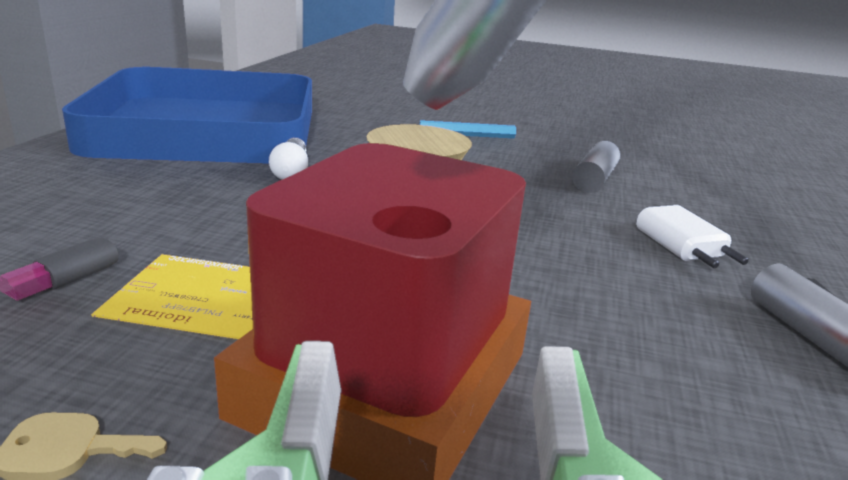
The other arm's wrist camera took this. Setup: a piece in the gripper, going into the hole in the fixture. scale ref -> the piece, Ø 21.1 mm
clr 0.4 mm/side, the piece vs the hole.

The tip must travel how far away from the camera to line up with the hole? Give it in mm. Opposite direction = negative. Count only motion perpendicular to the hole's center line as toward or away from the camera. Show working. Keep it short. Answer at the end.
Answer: Tip at (420, 95), hole at (411, 221)
Gap along the axis ≈ 34.9 mm
Pushed straight in, it lands at (411, 221)
Its miss has a component of 0.0 px towards the camera
Scale that way ≈ 1.49 px/mm
Offset = 0.0 / 1.49 = 0.0 mm
=> 0.0
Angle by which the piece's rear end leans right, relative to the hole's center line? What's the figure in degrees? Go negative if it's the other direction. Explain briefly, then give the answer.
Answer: Tip at (420, 95)
20 mm back along its center line: (469, 29)
If it were straight, that would be at (426, 12)
The difference has a component of 43.5 px right
At about 4.16 px/mm, that's 43.5 / 4.16 = 10.5 mm
Its rear end leans asin(10.5 / 20) = 32° that way, so its tip points left
=> 32
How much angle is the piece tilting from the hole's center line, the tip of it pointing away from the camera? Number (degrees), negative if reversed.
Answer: 1
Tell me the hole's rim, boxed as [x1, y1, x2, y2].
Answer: [372, 205, 451, 238]
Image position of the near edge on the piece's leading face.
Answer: (420, 101)
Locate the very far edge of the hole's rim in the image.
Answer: (413, 206)
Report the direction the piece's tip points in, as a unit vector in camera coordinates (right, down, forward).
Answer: [-0.58, 0.72, 0.38]
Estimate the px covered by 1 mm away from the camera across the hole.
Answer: 1.5
